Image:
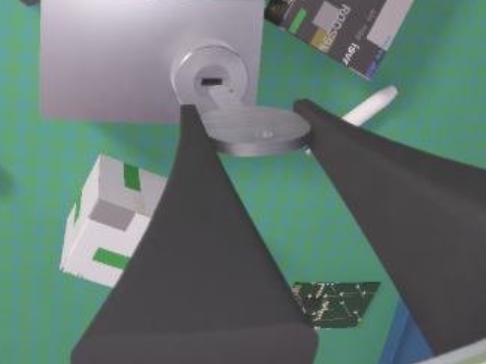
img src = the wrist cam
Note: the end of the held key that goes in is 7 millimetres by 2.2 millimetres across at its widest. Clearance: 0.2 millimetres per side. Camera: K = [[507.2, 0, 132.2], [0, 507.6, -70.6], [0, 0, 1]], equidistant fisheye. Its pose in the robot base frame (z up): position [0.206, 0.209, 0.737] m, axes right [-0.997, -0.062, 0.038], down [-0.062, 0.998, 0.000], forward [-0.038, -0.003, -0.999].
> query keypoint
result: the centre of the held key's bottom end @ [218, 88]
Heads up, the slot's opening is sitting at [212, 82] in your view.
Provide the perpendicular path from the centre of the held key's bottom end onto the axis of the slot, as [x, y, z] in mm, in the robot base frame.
[0.6, 0.2, 0.0]

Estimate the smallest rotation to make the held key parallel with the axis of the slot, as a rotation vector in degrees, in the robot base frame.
[-2, 1, 0]

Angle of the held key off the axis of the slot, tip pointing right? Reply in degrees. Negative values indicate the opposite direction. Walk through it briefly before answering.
Tip at [218, 88]
50 mm back along its center line: [264, 141]
If it were straight, that would be at [259, 149]
The difference has a component of 4.6 px right
At about 4.02 px/mm, that's 4.6 / 4.02 = 1.1 mm
Its back end leans asin(1.1 / 50) = 1° that way, so its tip points left
Final answer: -1

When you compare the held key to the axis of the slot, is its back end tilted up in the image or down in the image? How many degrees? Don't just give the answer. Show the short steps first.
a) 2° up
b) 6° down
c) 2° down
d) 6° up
Tip at [218, 88]
50 mm back along its center line: [264, 141]
If it were straight, that would be at [259, 149]
The difference has a component of 7.1 px up in the image
At about 3.75 px/mm, that's 7.1 / 3.75 = 1.9 mm
Its back end leans asin(1.9 / 50) = 2° that way, so its tip points down in the image
Final answer: a

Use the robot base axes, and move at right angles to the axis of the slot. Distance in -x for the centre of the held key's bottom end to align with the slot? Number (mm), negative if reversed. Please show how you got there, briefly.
Move right ≈ -0.6 mm, along [-1.00, -0.06, 0.00]
Move down in the image ≈ 0.1 mm, along [-0.06, 1.00, 0.00]
x: -0.6 × -1.0 + 0.1 × -0.06 = 0.6 mm
Final answer: -0.6

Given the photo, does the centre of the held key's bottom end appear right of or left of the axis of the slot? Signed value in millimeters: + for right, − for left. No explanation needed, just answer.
0.6
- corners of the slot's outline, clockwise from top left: [201, 78], [222, 78], [222, 85], [201, 85]
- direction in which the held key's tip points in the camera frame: [-0.06, 0.04, 1.00]
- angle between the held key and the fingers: 4°
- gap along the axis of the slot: 7.5 mm
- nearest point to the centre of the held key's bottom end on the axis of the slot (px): [216, 88]
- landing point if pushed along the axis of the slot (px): [213, 81]
